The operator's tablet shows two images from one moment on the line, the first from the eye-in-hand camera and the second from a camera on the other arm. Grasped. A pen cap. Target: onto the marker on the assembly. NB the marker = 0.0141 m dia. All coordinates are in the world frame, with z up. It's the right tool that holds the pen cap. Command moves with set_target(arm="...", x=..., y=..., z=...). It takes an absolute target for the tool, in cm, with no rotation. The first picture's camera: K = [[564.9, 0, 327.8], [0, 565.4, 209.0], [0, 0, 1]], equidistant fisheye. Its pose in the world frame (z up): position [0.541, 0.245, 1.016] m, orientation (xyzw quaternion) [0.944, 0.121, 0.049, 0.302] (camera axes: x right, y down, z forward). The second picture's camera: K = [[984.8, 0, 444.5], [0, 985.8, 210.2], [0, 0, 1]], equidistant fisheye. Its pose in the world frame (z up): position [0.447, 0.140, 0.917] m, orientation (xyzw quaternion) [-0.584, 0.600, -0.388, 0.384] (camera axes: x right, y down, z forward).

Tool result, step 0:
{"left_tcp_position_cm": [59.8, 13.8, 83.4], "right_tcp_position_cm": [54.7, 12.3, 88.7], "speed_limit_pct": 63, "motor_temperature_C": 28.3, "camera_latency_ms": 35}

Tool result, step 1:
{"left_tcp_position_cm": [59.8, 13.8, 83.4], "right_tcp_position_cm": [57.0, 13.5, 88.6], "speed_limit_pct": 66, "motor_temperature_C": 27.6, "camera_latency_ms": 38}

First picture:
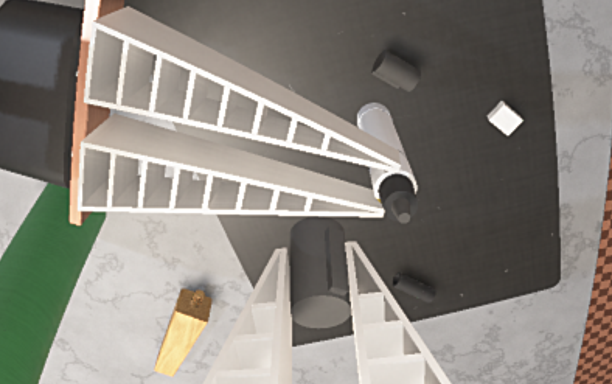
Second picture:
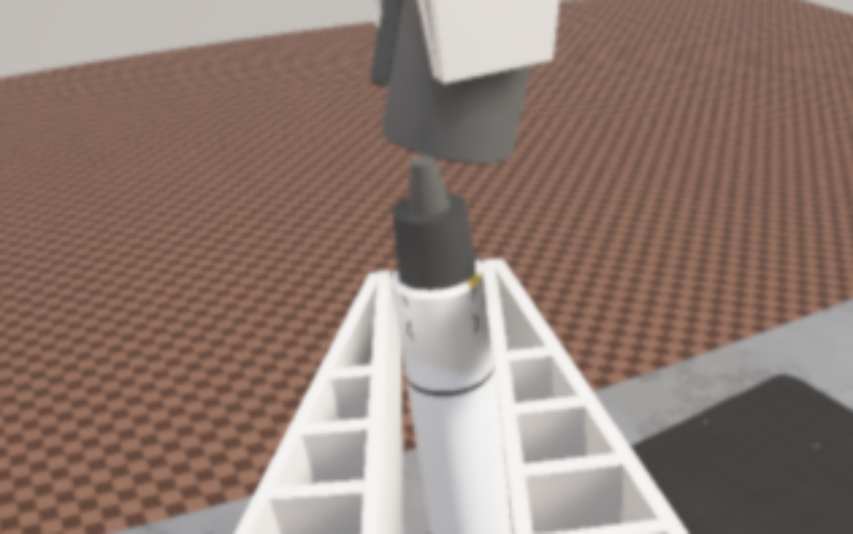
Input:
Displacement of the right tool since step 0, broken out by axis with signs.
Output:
[2.3, 1.2, -0.1]
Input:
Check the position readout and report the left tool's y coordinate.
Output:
13.8 cm
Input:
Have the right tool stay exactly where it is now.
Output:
set_target(arm="right", x=57.0, y=13.5, z=88.6)
